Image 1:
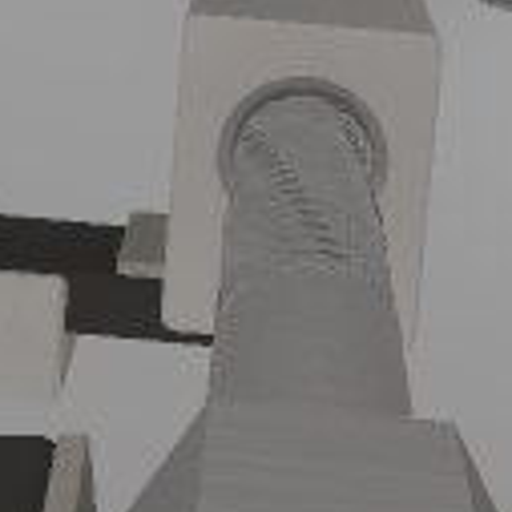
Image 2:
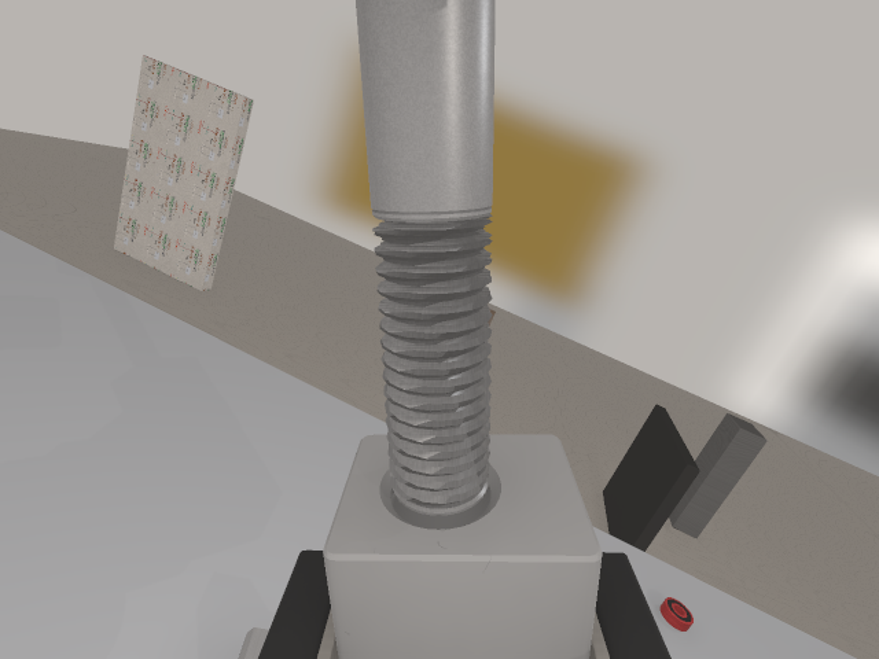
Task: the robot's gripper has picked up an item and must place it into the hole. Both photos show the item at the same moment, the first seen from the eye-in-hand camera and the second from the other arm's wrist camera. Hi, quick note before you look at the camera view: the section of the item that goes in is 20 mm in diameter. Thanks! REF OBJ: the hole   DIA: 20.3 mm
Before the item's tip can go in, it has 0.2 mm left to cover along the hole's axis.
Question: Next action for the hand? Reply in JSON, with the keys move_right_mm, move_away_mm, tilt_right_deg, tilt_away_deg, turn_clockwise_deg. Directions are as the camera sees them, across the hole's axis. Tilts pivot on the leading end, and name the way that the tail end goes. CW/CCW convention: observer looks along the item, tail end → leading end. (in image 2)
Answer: {"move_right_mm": 0.0, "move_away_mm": 0.0, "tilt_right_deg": 0, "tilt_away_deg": 0, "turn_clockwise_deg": 0}
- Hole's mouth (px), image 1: (302, 160)
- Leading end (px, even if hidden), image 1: (302, 160)
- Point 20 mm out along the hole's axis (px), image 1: (303, 218)
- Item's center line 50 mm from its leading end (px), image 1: (306, 337)
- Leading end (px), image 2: (440, 483)
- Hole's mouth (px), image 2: (440, 484)
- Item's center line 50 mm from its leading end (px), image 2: (432, 231)
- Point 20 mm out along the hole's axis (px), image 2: (437, 395)
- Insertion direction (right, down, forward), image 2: [0.03, 0.94, 0.34]
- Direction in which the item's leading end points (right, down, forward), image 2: [0.03, 0.94, 0.34]
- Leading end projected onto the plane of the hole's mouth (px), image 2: (440, 484)
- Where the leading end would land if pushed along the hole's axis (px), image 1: (302, 159)
